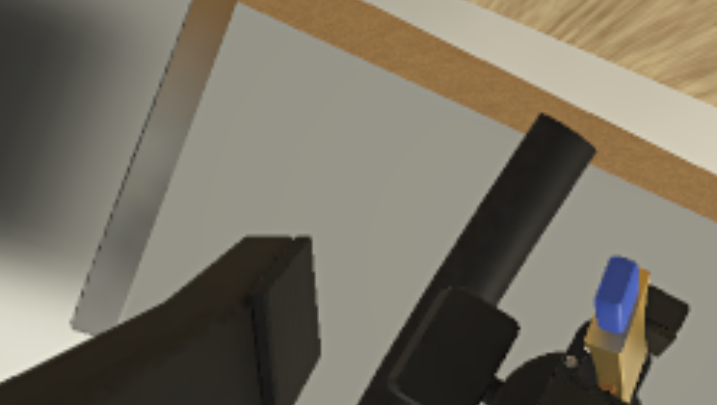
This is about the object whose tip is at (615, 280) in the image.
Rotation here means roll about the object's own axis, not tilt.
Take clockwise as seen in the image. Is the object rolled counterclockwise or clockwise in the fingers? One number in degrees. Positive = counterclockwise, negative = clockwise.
8

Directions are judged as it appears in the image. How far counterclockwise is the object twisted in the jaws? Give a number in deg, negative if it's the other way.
8
